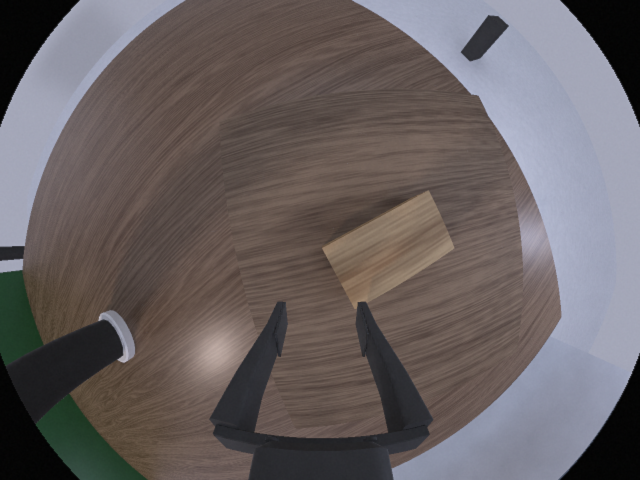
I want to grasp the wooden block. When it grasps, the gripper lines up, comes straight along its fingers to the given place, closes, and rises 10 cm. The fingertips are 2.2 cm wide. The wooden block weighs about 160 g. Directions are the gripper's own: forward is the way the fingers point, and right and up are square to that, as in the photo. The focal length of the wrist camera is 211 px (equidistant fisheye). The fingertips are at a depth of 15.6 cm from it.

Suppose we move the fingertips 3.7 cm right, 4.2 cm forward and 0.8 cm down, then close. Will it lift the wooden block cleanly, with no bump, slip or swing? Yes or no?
No

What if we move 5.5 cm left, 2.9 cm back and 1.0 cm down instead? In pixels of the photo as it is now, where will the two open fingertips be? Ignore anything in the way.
(211, 339) and (280, 348)

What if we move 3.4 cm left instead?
(246, 310) and (312, 313)
